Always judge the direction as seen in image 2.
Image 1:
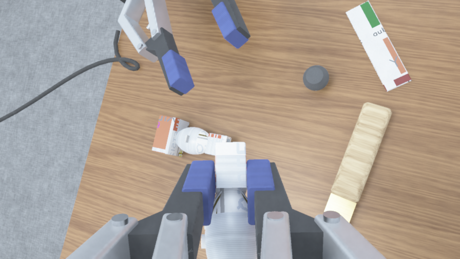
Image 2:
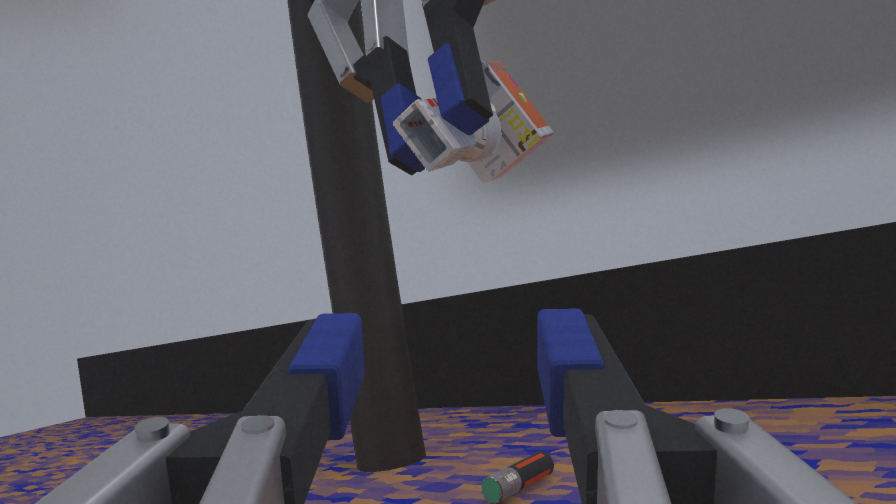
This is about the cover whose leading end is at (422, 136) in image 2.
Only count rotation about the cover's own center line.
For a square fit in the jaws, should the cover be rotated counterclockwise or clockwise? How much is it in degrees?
Clockwise, 5°
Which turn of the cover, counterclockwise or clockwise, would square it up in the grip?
Clockwise
